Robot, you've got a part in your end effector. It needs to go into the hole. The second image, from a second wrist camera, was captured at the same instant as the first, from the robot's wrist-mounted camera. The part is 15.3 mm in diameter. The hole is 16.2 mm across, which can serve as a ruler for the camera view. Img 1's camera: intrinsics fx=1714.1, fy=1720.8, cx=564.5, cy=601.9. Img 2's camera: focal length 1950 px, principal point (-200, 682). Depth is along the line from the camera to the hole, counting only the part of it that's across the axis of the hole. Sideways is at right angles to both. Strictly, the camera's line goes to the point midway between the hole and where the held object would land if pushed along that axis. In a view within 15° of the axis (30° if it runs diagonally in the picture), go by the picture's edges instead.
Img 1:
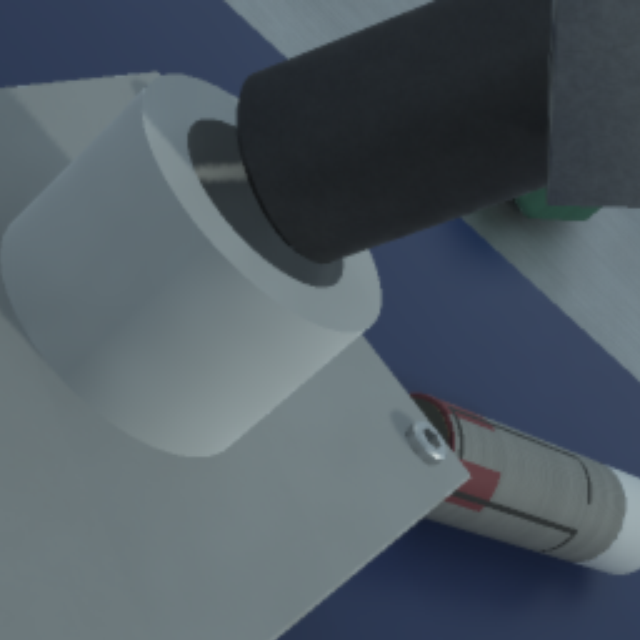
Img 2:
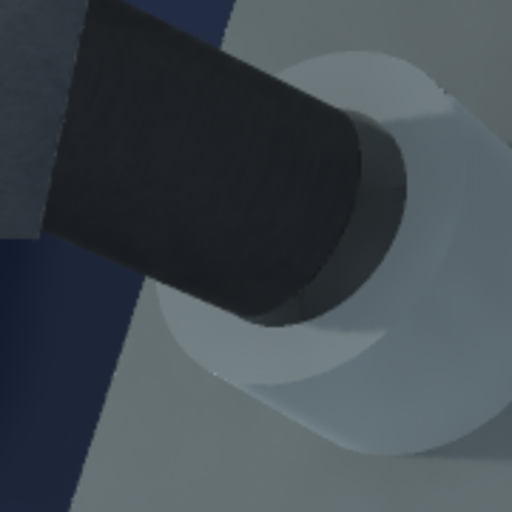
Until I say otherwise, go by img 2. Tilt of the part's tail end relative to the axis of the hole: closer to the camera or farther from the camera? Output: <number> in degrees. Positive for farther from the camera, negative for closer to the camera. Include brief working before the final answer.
Tip at (291, 216)
10 mm back along its center line: (176, 162)
If it were straight, that would be at (212, 159)
The difference has a component of 33.1 px farther from the camera
At about 10.91 px/mm, that's 33.1 / 10.91 = 3.0 mm
Its tail end leans asin(3.0 / 10) = 17° that way, so its tip points closer to the camera
Answer: +17
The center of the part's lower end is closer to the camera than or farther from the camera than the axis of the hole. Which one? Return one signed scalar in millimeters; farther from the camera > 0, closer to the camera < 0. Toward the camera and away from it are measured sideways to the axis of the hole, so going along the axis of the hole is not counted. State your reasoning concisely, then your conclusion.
Img 2: tip at (291, 216), hole at (301, 217)
Img 1: tip at (285, 171), hole at (268, 202)
Let g be the gap along the axis, d the offset away from img 2's camera, and s the offset downward in img 2
s ≈ 0.3 mm
In img 2 it looks 0.6 mm out along the axis: 0.64 g + 0.77 d = 0.6
In img 1 it looks 2.7 mm out along the axis: 0.92 g - 0.23 d + 0.33 s = 2.7
Solving: g = 2.5 mm, d = -1.3 mm
Answer: -1.3
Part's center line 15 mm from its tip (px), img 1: (455, 108)
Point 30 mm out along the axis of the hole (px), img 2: (42, 32)
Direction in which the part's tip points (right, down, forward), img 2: [0.88, 0.27, 0.40]
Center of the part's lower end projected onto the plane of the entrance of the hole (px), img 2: (309, 229)
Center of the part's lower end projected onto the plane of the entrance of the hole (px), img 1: (264, 191)
